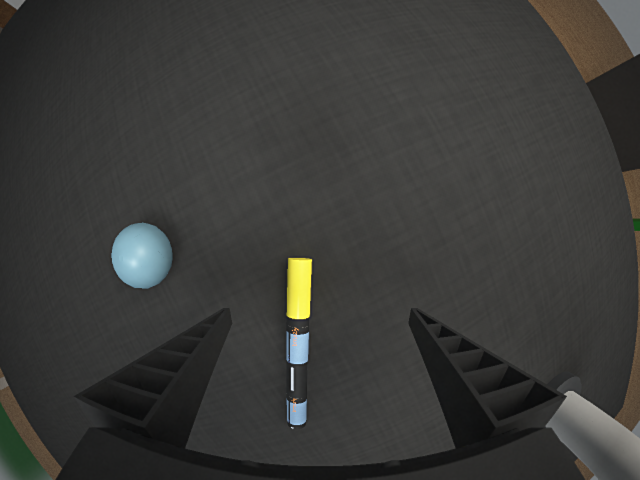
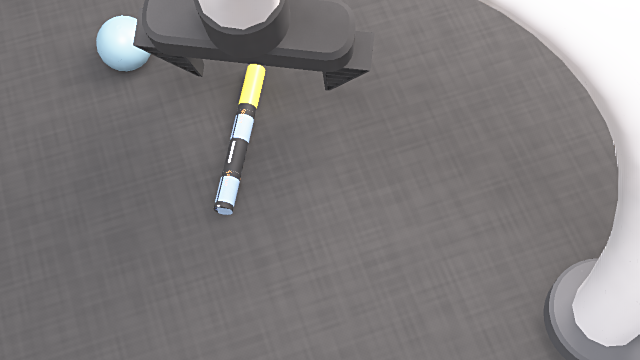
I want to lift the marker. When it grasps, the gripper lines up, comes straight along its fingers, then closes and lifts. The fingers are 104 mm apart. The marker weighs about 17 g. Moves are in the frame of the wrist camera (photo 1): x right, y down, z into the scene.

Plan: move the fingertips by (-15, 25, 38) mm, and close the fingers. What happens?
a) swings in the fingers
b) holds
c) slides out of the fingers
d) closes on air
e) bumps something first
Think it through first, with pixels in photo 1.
Open fingertips: (230, 332) and (370, 334)
Their height above the table: 7 mm
Way in: clear.
The fingers overlap it by 11 mm from their tips.
Width at the pads: 15 mm
Once gripped, the pads press on it head-on.
Weight: about 17 g
Center of mass: (297, 352)
The pads can hold that.
Answer: b
